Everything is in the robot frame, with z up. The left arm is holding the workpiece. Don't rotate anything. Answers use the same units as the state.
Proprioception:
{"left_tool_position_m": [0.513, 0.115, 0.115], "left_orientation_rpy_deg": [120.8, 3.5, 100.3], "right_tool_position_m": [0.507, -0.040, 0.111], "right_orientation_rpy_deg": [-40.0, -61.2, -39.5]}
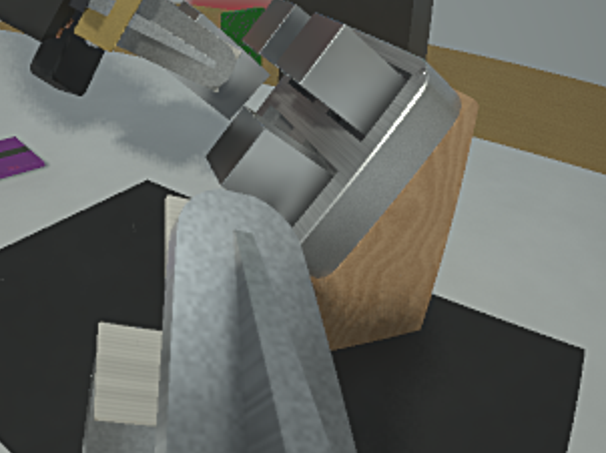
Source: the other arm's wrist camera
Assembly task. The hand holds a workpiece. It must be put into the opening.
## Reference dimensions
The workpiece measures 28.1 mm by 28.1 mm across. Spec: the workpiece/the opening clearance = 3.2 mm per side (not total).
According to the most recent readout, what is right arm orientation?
[-40.0, -61.2, -39.5]

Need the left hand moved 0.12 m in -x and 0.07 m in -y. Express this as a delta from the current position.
[-0.120, -0.070, 0.000]
